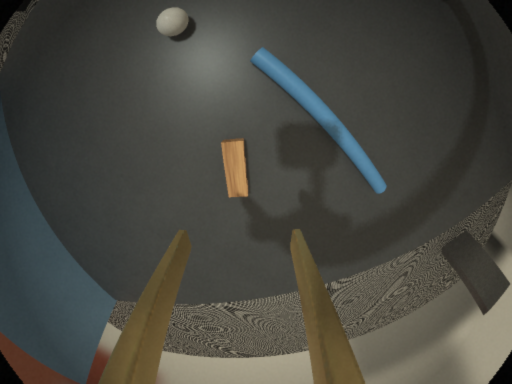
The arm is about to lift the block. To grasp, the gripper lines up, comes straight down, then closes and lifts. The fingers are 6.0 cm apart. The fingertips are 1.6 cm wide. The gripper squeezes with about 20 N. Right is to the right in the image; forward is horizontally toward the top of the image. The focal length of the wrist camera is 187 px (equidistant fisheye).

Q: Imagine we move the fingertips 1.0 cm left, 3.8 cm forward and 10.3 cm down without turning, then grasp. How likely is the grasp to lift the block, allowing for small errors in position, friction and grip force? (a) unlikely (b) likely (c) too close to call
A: c

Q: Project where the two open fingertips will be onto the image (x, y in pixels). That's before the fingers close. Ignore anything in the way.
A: (204, 136) and (265, 133)

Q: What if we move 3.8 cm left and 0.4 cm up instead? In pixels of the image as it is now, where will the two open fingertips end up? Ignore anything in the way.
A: (134, 238) and (223, 243)

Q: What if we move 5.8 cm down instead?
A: (208, 191) and (279, 190)

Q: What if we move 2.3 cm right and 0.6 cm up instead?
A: (224, 247) and (330, 242)

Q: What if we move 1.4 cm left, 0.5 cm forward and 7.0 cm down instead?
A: (195, 180) and (261, 178)
